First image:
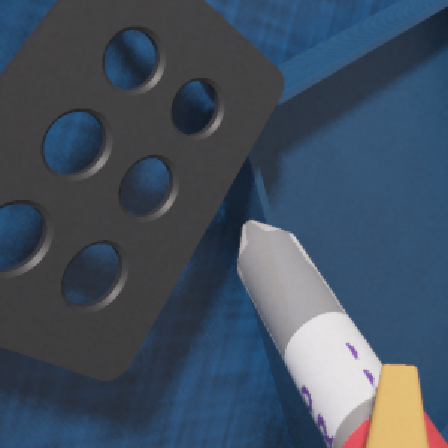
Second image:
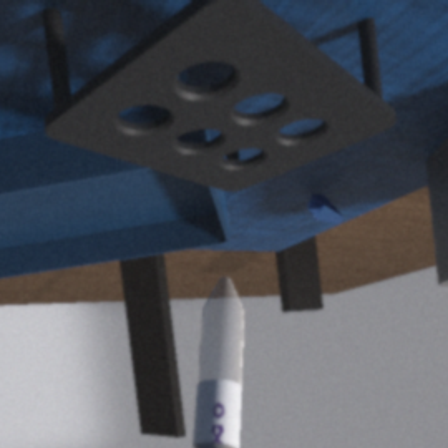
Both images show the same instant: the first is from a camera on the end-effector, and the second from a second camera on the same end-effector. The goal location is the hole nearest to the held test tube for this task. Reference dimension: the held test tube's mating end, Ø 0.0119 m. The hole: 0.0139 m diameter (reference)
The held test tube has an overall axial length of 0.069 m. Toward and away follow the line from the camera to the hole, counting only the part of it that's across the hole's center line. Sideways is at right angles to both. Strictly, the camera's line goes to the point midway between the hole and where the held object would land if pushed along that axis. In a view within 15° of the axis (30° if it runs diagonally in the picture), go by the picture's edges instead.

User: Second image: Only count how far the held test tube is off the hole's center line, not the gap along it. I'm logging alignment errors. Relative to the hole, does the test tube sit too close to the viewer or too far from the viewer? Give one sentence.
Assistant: It sits too close to the viewer.
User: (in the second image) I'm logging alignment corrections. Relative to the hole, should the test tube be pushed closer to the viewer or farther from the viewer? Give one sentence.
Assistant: It should be pushed farther from the viewer.
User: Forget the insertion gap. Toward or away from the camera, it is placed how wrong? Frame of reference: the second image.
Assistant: Too much toward the camera
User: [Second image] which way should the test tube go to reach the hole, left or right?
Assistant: left
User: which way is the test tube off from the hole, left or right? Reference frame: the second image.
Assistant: right
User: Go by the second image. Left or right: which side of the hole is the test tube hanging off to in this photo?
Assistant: right
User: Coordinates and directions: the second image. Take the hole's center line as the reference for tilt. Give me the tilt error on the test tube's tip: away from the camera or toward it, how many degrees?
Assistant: Away from the camera, 22.3°
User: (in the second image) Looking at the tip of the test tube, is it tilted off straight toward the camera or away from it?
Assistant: Away
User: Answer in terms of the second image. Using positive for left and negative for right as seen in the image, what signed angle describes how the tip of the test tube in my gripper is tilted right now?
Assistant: -8.8°
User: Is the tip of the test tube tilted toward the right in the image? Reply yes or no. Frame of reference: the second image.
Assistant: yes
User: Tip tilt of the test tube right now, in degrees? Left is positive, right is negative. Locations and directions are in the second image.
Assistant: -8.8°
